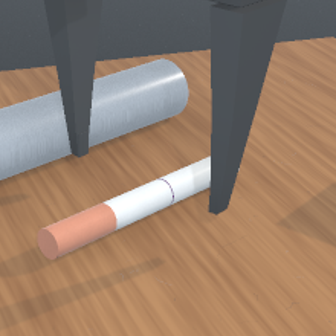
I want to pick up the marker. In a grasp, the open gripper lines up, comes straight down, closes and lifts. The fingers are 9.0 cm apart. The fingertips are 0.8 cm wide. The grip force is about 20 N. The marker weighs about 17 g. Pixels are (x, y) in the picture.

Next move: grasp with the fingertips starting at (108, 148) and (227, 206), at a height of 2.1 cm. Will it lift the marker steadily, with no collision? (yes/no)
no
